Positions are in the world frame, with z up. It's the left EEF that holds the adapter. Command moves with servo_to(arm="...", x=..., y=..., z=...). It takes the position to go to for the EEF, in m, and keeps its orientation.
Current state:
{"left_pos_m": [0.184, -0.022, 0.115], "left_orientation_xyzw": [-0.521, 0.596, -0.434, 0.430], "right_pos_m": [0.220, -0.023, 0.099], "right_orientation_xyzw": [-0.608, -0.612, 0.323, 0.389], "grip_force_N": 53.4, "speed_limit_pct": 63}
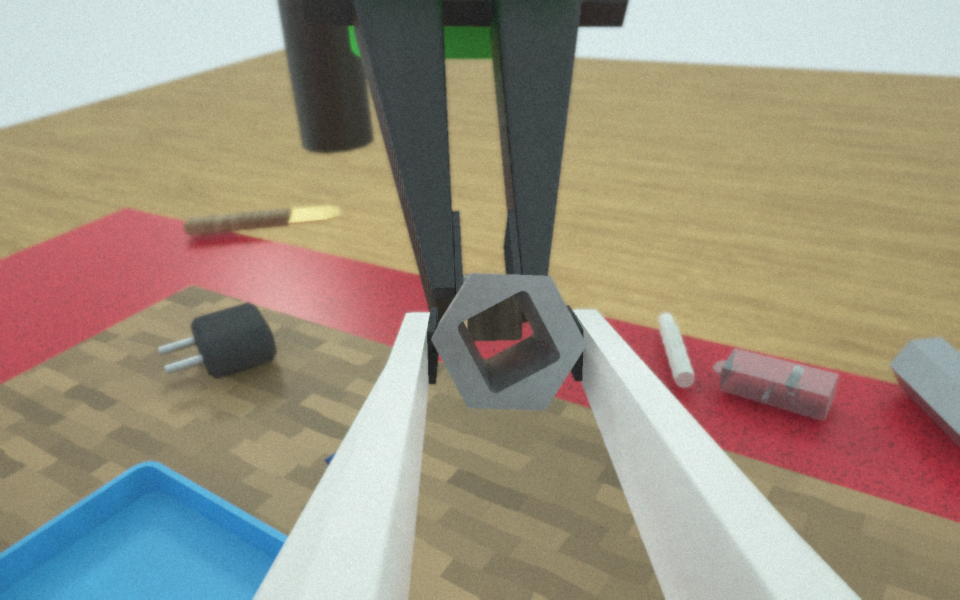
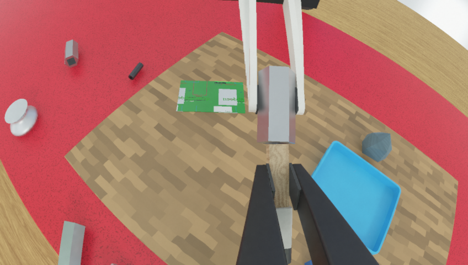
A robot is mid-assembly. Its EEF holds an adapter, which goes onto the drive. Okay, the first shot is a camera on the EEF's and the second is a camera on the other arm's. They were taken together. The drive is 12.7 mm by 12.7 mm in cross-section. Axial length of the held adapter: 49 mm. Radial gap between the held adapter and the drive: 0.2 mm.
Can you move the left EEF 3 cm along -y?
servo_to(arm="left", x=0.184, y=-0.052, z=0.115)
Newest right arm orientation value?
[-0.608, -0.612, 0.323, 0.389]
